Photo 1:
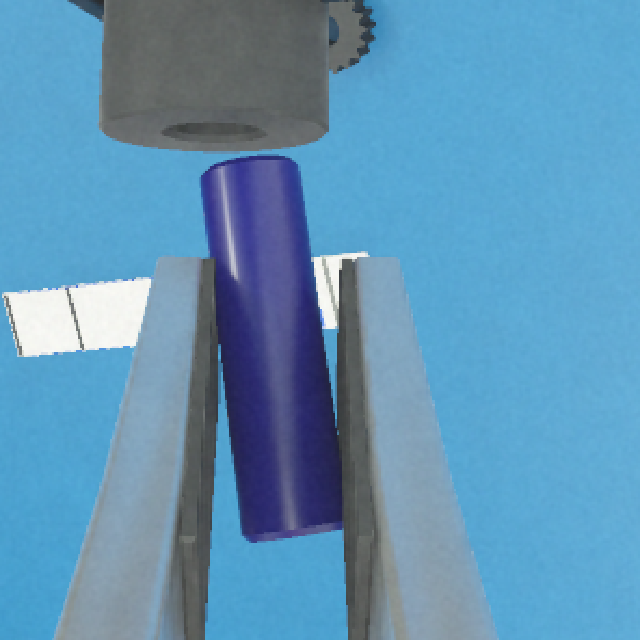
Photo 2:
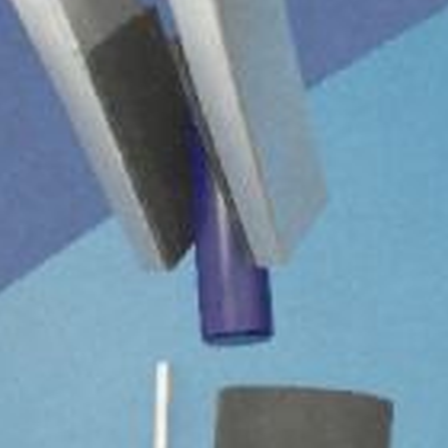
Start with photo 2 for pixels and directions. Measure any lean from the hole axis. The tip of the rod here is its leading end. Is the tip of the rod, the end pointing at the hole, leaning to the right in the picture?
Yes
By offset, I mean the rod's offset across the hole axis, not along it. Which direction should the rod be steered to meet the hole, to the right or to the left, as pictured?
It should be steered to the right.
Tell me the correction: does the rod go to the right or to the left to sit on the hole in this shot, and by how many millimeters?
To the right, 10.0 millimeters
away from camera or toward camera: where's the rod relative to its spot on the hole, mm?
toward camera, 9.1 mm
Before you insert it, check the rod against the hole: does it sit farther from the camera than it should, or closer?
Closer
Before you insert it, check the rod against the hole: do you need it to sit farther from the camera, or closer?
Farther
